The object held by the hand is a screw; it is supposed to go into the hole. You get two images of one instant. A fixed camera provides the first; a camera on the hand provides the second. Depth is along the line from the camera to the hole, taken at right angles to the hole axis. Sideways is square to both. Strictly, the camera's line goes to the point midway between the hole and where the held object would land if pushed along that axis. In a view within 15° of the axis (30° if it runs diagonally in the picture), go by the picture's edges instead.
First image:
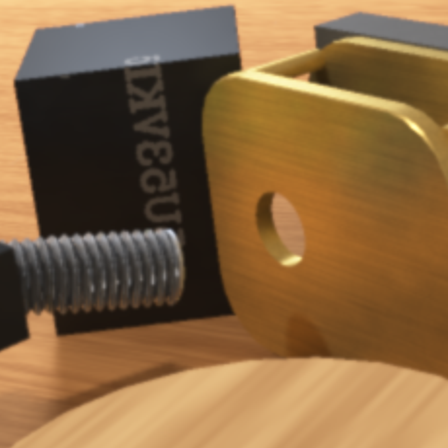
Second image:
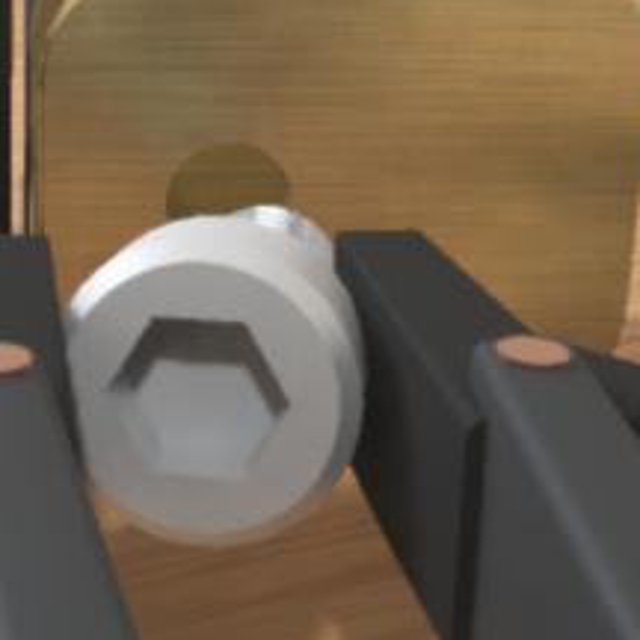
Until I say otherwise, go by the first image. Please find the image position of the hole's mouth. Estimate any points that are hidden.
(279, 228)
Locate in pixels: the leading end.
(172, 266)
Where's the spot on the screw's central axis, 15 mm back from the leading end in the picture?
(102, 271)
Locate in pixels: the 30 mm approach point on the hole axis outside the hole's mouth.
(167, 272)
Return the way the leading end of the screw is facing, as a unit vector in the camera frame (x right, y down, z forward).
[0.93, -0.05, 0.36]
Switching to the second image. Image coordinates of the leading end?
(268, 271)
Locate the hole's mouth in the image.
(228, 203)
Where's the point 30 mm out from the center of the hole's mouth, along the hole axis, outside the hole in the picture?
(270, 283)
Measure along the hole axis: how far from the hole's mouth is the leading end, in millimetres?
28.6 mm
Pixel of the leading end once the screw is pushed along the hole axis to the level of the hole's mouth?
(228, 196)
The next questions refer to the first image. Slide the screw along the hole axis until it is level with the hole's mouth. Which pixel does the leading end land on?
(279, 224)
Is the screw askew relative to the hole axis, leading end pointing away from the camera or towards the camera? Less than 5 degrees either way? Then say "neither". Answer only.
towards
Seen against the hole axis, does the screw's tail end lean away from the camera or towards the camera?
away
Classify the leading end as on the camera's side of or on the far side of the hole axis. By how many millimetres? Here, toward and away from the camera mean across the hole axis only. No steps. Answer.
0.3 mm to the camera's side
